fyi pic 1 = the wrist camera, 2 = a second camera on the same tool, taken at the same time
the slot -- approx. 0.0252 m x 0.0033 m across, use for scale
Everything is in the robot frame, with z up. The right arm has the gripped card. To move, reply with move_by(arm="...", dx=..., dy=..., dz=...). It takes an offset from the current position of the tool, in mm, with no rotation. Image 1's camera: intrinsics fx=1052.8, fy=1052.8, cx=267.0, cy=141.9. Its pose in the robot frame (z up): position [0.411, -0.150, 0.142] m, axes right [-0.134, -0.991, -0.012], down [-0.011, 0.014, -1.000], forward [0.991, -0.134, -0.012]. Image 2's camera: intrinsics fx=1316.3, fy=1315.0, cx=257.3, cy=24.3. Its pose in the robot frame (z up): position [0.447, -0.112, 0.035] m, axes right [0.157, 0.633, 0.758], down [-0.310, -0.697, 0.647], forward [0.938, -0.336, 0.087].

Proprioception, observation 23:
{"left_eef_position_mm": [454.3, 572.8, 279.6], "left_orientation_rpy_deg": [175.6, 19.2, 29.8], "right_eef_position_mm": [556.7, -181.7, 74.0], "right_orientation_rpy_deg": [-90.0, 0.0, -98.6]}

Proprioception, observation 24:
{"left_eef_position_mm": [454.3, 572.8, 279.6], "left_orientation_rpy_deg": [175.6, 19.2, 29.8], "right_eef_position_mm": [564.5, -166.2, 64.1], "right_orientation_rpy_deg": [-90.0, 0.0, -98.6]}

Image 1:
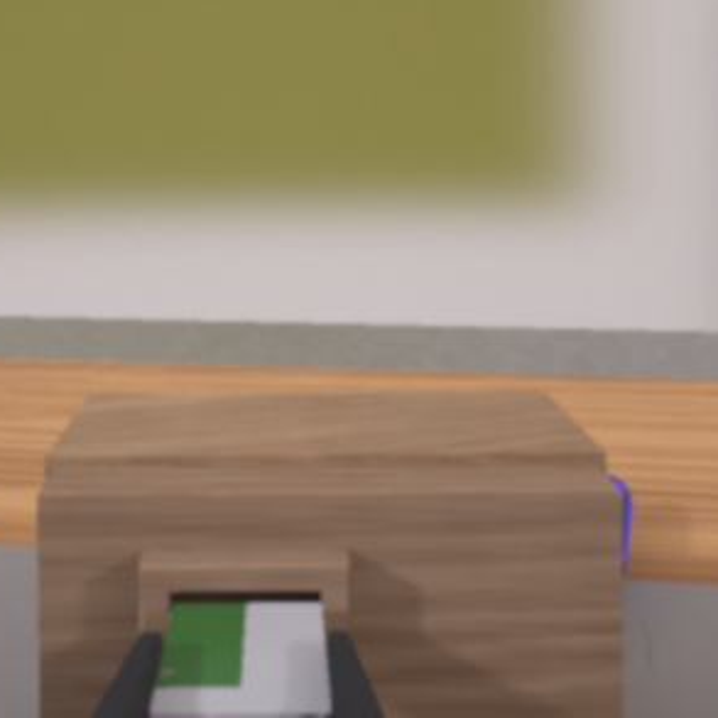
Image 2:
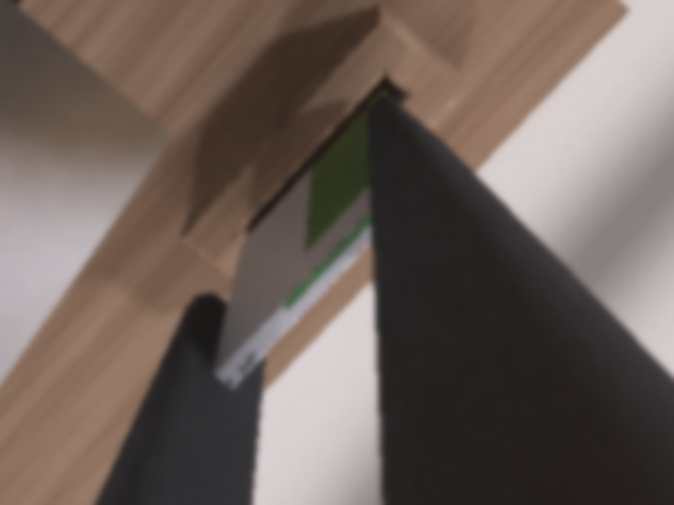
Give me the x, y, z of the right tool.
[564.5, -166.2, 64.1]
